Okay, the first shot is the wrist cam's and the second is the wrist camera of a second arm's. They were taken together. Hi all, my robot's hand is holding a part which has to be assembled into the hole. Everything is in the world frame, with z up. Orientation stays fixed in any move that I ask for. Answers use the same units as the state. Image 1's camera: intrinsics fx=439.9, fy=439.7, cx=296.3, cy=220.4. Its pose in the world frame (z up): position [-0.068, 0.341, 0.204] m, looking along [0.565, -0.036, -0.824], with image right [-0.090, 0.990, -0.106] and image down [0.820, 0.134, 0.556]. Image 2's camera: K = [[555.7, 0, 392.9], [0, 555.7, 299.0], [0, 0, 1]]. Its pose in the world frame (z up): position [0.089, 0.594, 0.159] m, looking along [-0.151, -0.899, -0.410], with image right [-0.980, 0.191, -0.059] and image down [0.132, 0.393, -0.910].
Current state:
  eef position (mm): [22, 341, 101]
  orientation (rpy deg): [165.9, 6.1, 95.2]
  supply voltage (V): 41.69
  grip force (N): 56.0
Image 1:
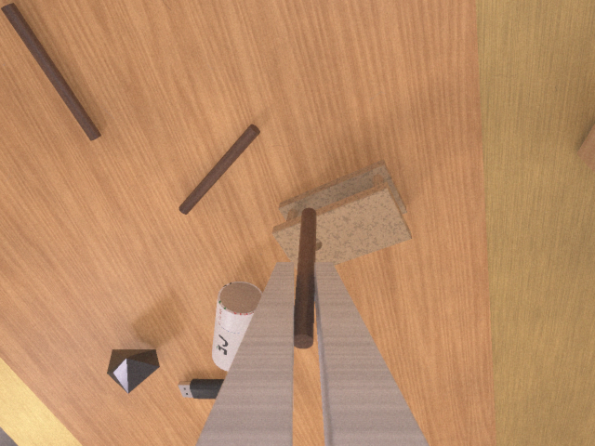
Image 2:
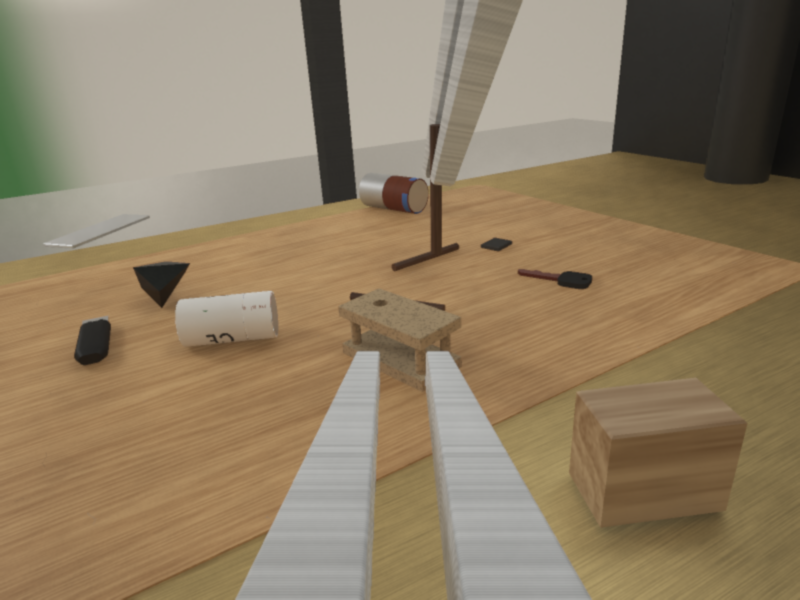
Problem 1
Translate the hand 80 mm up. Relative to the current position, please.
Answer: [0, 0, 80]
